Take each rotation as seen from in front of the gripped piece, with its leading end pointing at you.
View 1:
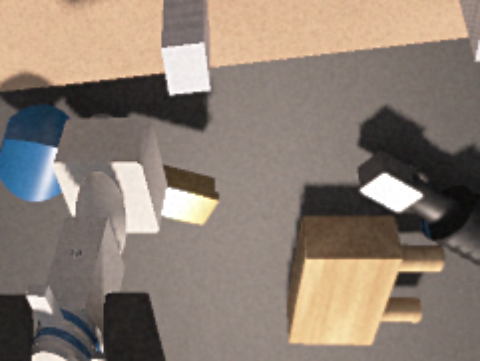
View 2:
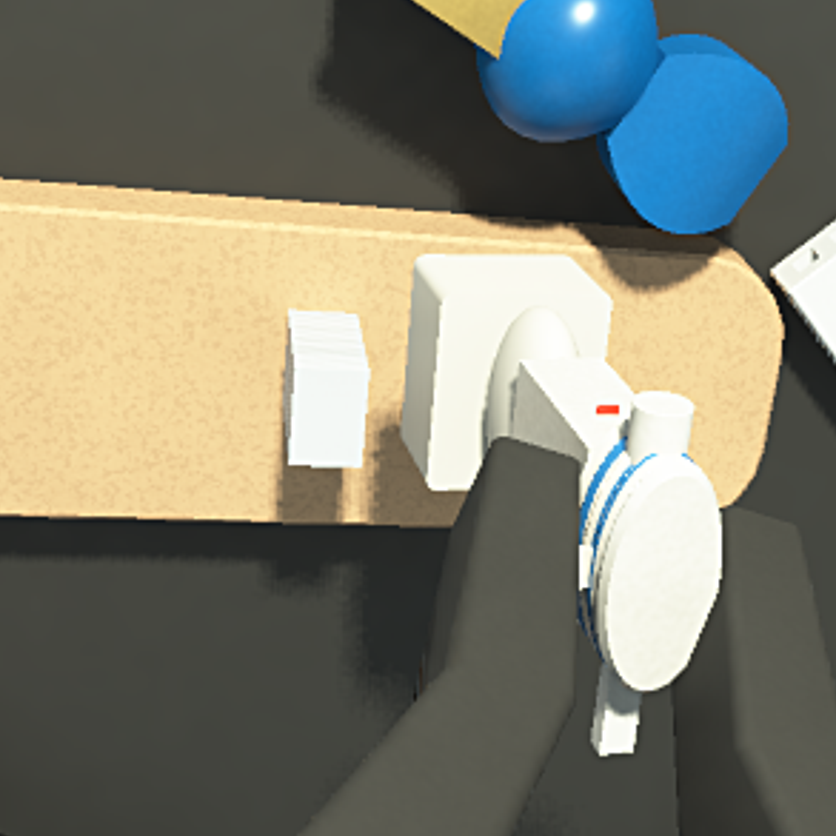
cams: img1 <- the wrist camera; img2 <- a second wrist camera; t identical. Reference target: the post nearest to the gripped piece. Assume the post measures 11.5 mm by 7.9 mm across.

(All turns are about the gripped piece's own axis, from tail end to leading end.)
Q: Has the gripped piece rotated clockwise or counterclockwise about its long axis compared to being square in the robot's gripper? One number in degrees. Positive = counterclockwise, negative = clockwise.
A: -15
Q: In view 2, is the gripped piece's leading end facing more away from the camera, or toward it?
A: Away
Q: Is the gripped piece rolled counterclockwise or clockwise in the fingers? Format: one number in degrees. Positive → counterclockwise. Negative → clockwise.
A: -15
